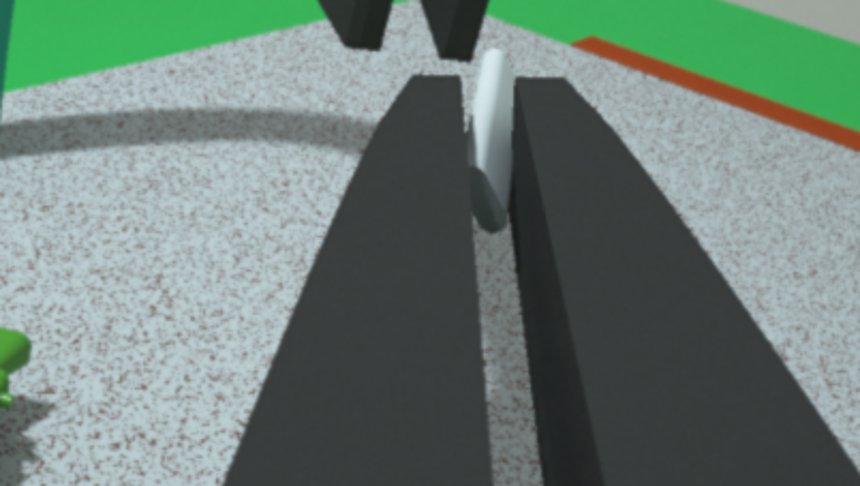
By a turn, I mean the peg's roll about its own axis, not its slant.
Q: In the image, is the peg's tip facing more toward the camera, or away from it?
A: Away
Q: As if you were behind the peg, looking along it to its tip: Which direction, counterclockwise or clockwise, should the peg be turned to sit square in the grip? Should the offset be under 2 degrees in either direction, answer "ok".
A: Clockwise
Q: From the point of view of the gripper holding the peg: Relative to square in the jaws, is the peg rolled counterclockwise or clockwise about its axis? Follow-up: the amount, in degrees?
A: 28 degrees counterclockwise
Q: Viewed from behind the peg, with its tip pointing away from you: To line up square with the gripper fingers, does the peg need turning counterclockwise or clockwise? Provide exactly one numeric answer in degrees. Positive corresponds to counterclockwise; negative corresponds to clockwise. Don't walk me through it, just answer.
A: -28
